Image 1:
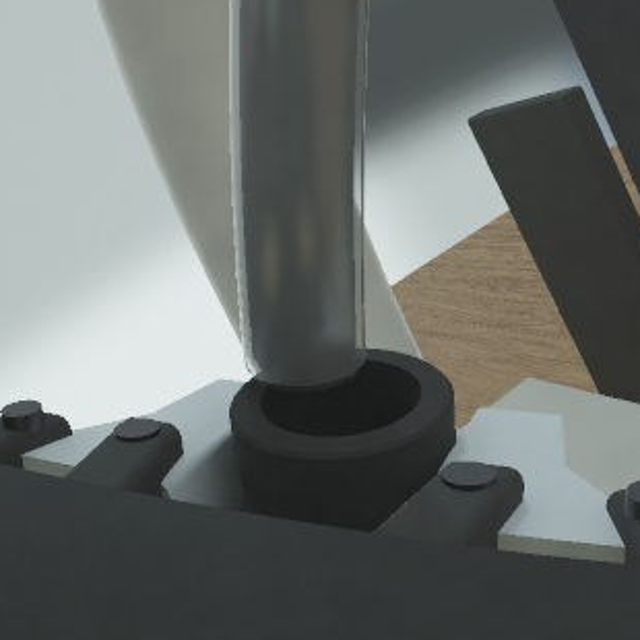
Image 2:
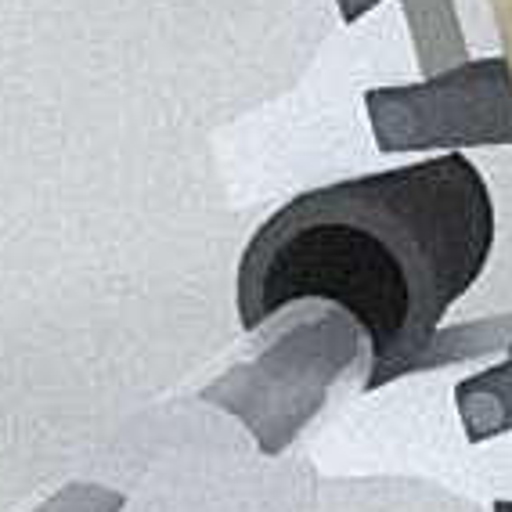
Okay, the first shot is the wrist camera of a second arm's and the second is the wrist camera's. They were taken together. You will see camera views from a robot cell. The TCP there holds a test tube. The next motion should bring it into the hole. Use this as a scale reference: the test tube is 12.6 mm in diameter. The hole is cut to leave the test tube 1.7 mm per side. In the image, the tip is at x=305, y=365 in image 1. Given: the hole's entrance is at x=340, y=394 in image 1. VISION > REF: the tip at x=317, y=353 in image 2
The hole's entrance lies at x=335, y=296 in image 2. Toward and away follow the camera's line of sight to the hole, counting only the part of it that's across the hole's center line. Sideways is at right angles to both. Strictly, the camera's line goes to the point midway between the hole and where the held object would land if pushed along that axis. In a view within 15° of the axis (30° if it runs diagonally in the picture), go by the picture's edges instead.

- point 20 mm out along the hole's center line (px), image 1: x=324, y=193
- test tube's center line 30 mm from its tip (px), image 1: x=297, y=66
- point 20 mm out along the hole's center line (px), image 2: x=293, y=343
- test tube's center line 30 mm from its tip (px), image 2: x=244, y=422
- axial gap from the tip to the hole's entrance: 0.9 mm
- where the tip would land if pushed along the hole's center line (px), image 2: x=318, y=351
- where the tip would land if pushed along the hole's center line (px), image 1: x=306, y=373

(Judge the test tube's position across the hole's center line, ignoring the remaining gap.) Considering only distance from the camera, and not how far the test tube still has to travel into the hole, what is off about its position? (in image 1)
It is too far from the camera

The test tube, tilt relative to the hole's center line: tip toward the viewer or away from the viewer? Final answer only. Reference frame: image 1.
away

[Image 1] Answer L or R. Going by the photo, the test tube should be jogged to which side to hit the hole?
R

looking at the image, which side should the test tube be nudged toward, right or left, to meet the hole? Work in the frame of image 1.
right

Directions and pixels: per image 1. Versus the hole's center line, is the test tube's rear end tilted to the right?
yes

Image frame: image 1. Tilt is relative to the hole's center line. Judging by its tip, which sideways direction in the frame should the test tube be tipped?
Right
